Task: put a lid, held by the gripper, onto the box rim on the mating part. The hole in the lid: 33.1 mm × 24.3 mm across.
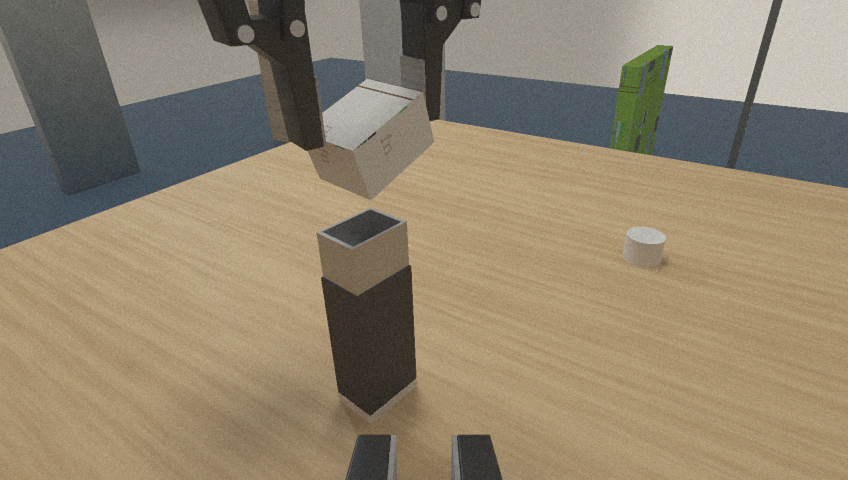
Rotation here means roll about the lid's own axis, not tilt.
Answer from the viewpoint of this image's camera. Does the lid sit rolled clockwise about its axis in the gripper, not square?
No
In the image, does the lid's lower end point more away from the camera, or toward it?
Away
